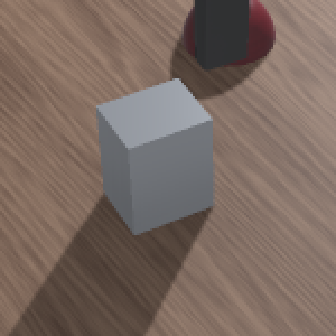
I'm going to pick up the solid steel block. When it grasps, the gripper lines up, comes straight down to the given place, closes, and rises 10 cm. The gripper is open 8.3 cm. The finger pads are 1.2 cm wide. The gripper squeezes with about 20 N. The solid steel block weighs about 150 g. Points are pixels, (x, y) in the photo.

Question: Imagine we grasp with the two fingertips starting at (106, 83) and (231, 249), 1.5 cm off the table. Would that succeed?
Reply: Yes.
